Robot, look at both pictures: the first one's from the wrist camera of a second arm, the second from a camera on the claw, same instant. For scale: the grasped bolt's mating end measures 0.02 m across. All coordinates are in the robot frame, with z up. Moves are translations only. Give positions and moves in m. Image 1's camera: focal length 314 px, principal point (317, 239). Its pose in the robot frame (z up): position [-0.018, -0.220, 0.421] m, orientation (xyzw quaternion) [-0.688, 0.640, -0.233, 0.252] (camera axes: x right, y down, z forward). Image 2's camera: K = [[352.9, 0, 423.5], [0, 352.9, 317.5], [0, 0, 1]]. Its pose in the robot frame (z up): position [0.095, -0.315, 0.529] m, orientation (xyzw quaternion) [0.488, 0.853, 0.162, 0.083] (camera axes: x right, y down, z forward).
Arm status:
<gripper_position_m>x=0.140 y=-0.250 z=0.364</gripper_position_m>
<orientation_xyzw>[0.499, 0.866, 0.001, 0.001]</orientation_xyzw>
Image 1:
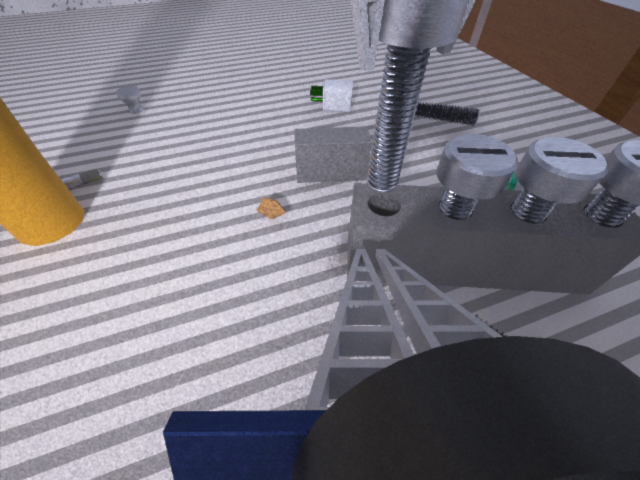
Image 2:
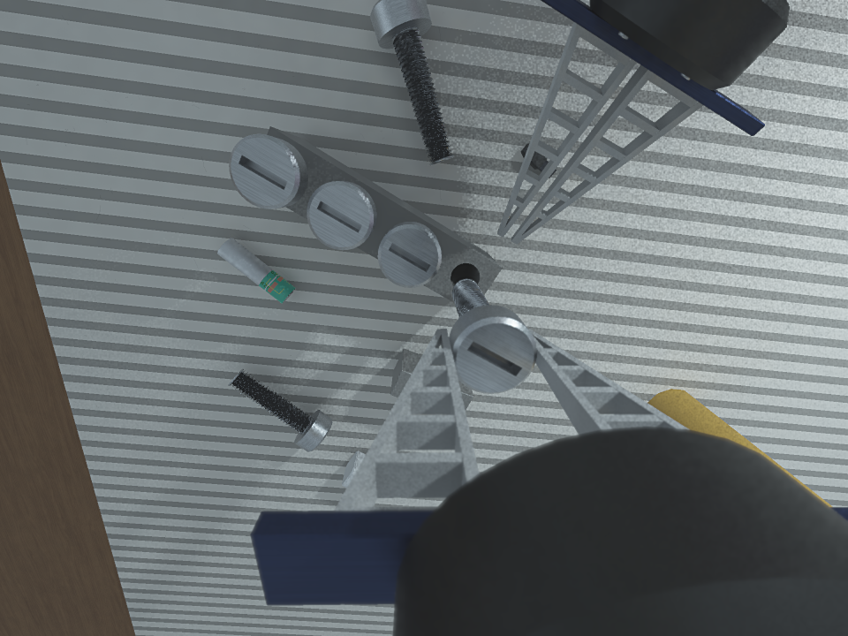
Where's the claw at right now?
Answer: x=0.140 y=-0.250 z=0.364

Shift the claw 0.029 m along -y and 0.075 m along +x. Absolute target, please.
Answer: x=0.215 y=-0.279 z=0.364
